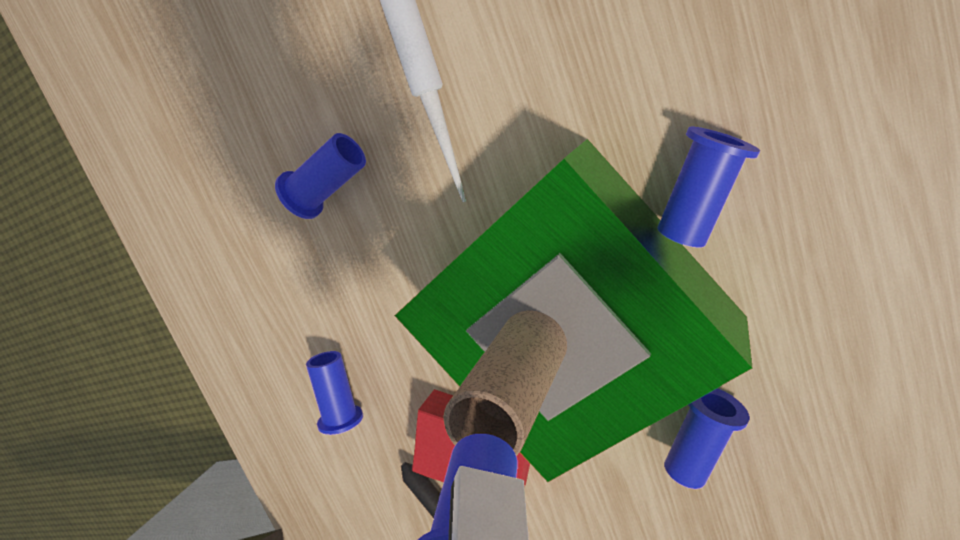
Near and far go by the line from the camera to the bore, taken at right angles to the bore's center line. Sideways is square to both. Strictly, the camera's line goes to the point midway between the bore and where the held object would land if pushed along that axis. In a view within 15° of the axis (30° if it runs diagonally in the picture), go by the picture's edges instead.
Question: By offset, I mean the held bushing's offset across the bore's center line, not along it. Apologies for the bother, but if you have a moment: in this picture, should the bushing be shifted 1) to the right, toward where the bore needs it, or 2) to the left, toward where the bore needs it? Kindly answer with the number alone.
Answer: 2
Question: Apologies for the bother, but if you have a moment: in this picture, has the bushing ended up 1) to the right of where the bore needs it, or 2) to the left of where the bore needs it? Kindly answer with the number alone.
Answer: 1
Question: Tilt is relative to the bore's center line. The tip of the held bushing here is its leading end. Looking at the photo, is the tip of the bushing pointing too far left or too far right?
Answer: It's pointing too far left.
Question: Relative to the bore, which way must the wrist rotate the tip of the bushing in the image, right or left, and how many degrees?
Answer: Right, 12 degrees
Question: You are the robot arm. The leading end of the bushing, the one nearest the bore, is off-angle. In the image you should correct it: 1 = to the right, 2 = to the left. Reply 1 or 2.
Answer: 1
